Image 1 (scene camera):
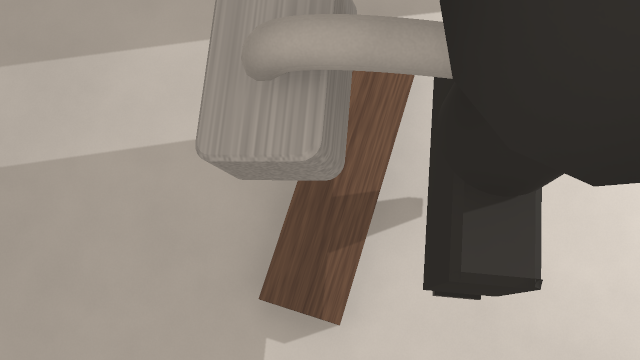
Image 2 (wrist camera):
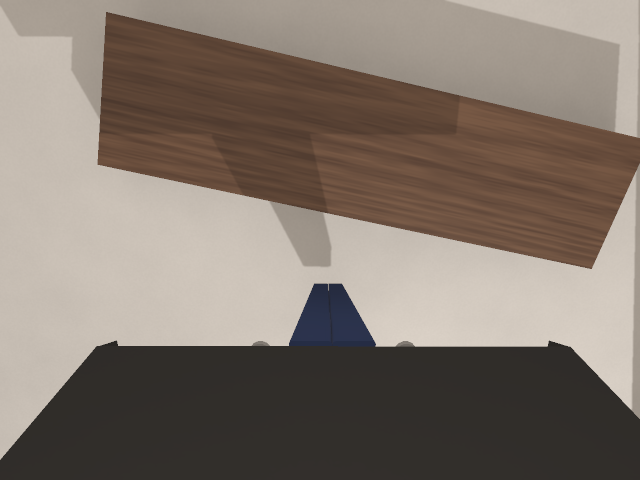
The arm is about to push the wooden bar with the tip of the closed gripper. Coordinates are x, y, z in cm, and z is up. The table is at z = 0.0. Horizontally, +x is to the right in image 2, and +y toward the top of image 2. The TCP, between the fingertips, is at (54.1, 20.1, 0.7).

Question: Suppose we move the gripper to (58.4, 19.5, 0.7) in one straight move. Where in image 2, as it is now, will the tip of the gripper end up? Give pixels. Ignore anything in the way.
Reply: (445, 306)

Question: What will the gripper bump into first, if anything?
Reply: Nothing

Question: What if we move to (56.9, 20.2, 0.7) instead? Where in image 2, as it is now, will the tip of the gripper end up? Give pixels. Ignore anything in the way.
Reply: (404, 289)

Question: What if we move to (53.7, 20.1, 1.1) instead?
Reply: (314, 297)

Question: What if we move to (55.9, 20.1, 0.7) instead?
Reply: (376, 292)

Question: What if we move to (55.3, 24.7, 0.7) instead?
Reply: (363, 164)

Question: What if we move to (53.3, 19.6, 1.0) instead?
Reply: (304, 309)
